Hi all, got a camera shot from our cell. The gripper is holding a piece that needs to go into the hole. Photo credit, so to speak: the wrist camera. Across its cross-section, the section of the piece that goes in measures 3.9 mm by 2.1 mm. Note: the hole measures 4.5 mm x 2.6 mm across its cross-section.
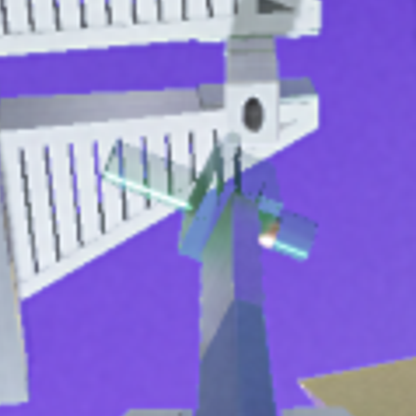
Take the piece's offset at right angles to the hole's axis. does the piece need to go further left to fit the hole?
no
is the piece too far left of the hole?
yes
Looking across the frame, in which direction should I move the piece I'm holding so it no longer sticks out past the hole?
To the right.
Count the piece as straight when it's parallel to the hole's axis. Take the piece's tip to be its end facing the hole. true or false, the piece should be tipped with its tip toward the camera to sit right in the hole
false
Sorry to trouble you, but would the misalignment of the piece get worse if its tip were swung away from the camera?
No
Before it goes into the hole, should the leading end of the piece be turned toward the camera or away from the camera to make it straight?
away
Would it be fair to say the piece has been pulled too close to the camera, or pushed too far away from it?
pulled
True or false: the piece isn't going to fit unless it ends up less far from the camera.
False
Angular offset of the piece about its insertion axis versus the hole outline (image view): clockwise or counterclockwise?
clockwise
